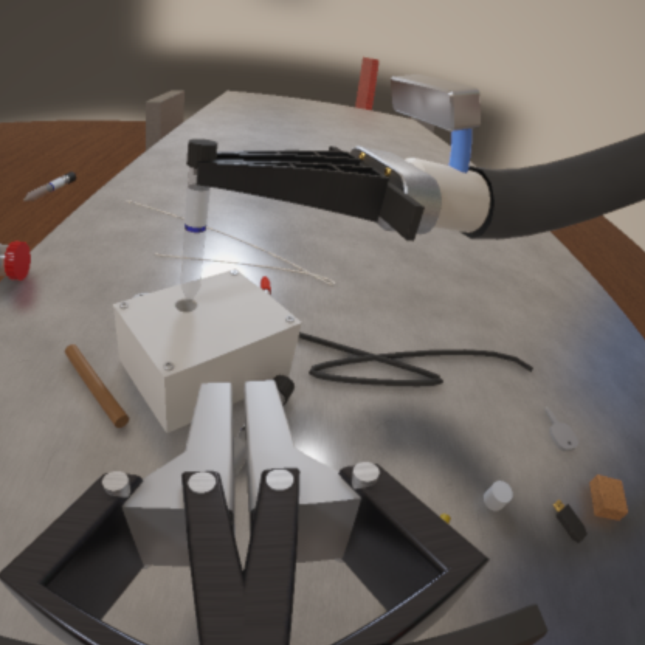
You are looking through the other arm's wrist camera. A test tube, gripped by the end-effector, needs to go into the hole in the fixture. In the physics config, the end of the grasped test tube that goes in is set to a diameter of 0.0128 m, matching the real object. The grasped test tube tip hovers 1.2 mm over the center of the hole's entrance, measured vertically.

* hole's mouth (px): (186,305)
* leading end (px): (189,300)
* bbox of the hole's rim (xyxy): [175, 299, 196, 311]
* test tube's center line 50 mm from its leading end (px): (195,229)
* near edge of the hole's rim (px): (185,311)
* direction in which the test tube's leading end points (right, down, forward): [-0.10, 0.82, 0.56]
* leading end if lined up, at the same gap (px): (186,303)
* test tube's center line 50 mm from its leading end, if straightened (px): (190,230)
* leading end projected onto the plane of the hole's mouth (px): (189,302)
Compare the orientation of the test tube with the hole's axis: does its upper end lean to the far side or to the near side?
far side
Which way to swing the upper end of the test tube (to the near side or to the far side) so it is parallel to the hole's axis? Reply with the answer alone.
near side
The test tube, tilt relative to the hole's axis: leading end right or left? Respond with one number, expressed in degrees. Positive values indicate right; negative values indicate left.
-3
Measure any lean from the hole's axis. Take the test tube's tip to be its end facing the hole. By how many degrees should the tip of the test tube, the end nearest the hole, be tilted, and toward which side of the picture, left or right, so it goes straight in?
3° to the right
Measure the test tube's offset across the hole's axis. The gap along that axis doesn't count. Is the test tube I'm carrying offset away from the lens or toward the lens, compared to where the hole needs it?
It's offset away from the lens.
